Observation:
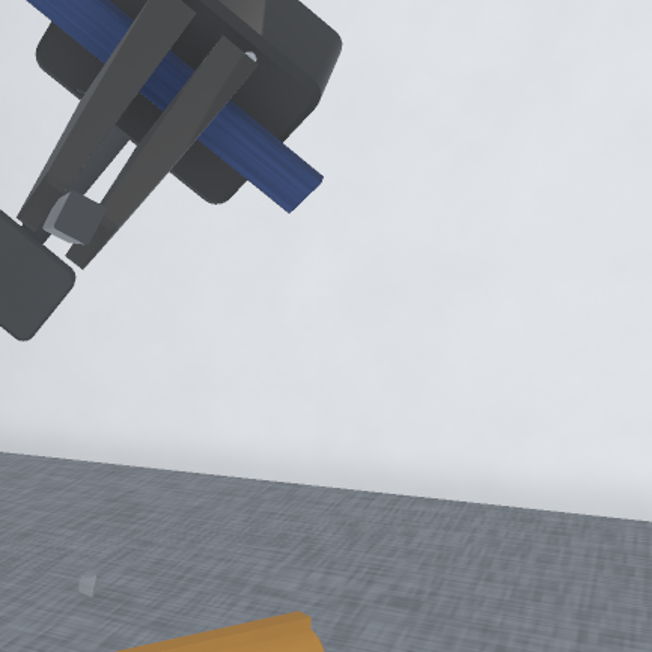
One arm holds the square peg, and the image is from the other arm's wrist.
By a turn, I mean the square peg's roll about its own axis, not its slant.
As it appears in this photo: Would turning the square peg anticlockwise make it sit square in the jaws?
no
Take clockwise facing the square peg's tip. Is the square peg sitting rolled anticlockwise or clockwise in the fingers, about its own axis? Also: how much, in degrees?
10.1 deg anticlockwise
